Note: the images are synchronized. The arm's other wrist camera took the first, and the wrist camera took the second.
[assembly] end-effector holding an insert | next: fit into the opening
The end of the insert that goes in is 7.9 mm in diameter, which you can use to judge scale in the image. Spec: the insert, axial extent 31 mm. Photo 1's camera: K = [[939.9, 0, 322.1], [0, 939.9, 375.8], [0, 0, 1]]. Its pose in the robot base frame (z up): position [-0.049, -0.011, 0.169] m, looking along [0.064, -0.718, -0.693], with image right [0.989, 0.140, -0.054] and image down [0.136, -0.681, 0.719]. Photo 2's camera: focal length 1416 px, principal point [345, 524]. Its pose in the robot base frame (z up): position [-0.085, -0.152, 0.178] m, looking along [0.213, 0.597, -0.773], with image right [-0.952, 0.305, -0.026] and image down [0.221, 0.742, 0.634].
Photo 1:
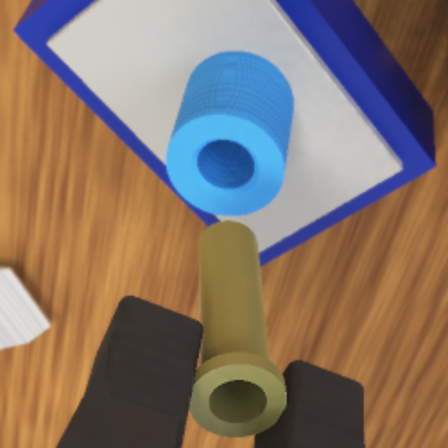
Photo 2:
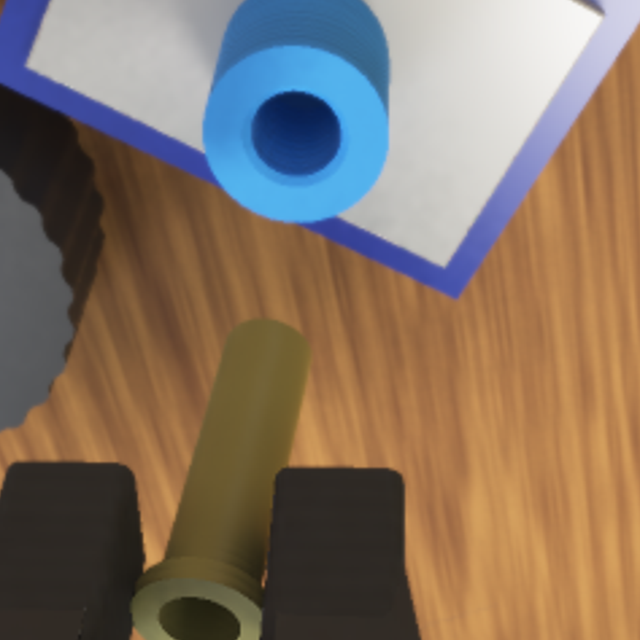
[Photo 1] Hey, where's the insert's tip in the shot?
[228, 246]
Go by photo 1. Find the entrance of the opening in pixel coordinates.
[225, 167]
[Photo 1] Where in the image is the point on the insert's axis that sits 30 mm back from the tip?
[237, 397]
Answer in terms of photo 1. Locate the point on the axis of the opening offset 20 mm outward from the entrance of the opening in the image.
[207, 246]
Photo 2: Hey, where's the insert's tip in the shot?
[268, 352]
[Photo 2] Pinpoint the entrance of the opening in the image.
[295, 137]
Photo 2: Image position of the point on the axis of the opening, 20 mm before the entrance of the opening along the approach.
[283, 231]
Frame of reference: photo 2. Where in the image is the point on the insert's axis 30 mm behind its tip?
[201, 616]
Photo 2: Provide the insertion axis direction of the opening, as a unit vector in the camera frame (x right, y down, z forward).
[0.03, -0.63, 0.77]
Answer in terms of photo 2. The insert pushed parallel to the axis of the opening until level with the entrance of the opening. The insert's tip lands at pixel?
[286, 208]
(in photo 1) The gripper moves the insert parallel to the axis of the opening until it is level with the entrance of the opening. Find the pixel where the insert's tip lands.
[250, 132]
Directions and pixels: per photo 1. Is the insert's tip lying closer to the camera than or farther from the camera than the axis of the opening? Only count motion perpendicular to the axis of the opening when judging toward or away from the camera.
Closer
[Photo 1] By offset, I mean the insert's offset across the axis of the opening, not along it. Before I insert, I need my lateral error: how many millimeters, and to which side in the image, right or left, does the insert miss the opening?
2.7 mm, right
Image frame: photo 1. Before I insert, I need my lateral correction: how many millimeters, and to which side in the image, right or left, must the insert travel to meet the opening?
2.7 mm, left
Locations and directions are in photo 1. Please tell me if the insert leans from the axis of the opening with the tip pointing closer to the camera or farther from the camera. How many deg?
Farther, 7 deg
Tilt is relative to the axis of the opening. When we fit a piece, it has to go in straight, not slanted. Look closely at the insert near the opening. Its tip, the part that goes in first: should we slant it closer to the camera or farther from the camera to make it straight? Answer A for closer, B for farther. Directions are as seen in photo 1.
A
